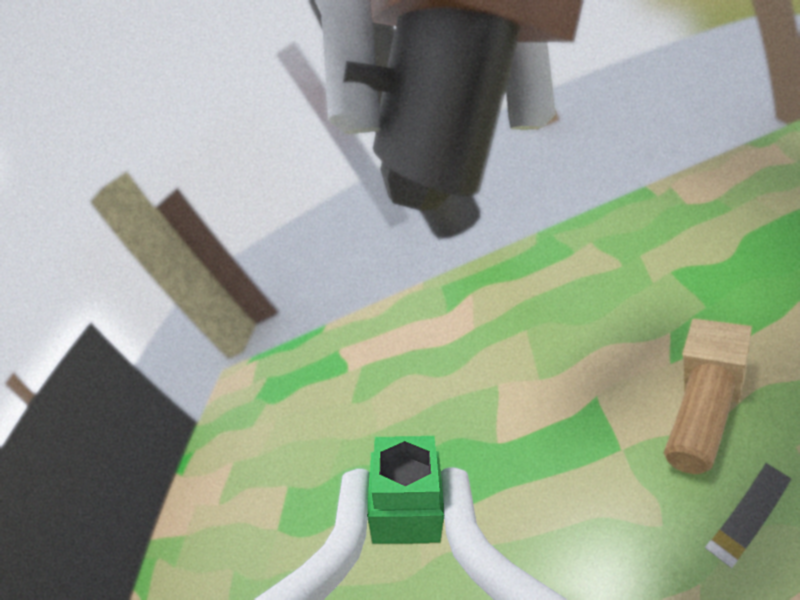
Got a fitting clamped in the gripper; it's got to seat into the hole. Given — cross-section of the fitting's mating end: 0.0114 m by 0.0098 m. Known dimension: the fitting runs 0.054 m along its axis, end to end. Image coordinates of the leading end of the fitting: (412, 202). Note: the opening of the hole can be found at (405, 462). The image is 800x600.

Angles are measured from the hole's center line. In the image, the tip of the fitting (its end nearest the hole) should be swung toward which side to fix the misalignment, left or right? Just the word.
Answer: right
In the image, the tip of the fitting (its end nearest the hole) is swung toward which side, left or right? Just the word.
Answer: left
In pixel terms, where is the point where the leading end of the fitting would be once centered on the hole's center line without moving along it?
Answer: (400, 202)
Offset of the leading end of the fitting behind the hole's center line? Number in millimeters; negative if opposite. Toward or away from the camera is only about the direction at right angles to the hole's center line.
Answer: 0.3
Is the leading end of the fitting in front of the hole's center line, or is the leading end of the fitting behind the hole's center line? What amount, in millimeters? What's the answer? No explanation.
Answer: Behind, 0.3 mm
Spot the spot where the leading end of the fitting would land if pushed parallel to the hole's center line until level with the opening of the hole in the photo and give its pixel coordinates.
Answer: (412, 461)
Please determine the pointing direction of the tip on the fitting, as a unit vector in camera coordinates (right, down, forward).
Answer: [-0.19, 0.85, 0.50]
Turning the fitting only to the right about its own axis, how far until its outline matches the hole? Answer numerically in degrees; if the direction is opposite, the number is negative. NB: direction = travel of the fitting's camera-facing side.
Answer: -13
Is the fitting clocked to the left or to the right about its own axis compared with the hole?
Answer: Right
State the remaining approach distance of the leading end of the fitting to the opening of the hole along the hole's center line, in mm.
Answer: 58.4 mm
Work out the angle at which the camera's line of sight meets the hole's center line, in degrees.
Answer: 37 degrees
